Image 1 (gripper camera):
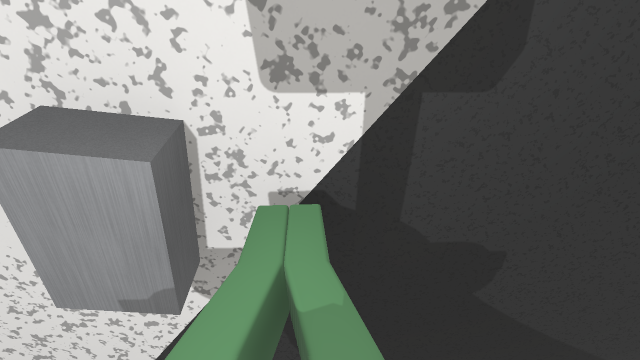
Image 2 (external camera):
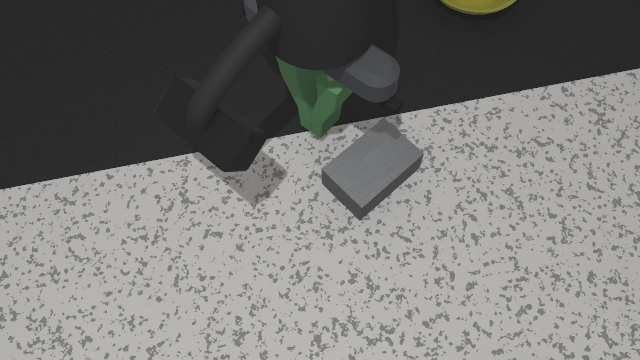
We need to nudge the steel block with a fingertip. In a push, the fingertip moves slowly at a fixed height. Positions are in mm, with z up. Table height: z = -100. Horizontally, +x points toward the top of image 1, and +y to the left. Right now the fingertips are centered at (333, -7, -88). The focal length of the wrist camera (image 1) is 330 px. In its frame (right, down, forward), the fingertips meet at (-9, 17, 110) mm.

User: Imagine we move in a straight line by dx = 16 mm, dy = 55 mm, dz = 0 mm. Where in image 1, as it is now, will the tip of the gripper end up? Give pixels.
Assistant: (107, 194)

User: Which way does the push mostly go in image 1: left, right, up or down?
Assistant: left

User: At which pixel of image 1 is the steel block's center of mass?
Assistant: (116, 219)

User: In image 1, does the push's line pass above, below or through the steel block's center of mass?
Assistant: Above it

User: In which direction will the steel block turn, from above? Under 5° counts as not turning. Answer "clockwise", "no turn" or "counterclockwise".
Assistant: counterclockwise

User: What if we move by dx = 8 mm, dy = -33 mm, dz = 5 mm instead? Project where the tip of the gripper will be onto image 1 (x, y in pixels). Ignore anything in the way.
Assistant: (396, 222)

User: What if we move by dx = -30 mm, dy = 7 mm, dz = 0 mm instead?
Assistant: (278, 290)

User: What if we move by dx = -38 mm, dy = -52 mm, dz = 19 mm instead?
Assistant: (440, 349)
